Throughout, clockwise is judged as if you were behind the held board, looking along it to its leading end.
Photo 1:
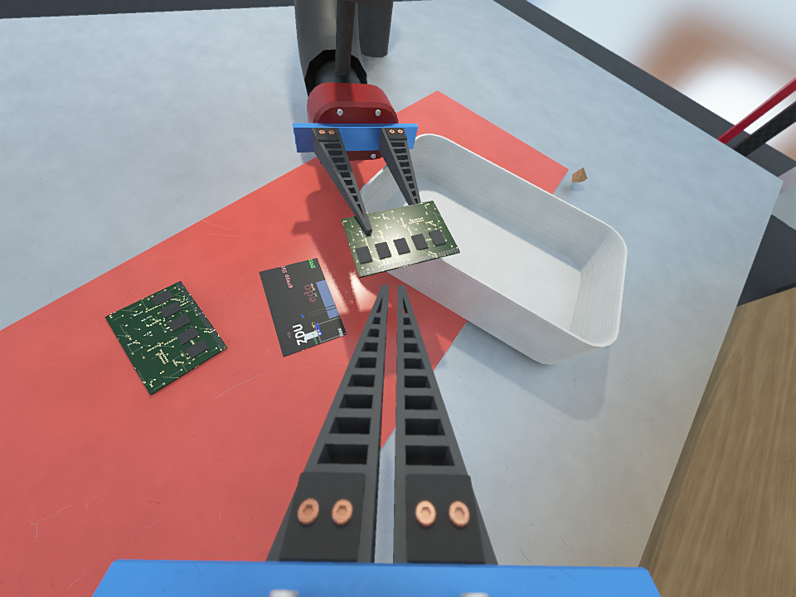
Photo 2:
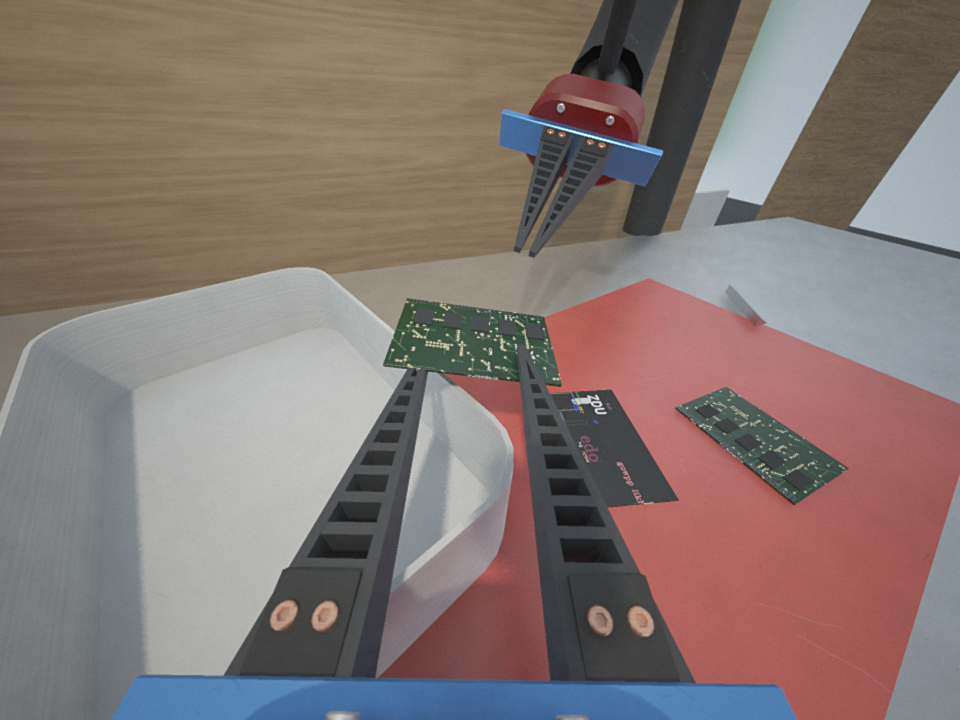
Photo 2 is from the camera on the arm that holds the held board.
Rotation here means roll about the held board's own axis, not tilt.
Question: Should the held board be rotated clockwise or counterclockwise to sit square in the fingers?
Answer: Counterclockwise
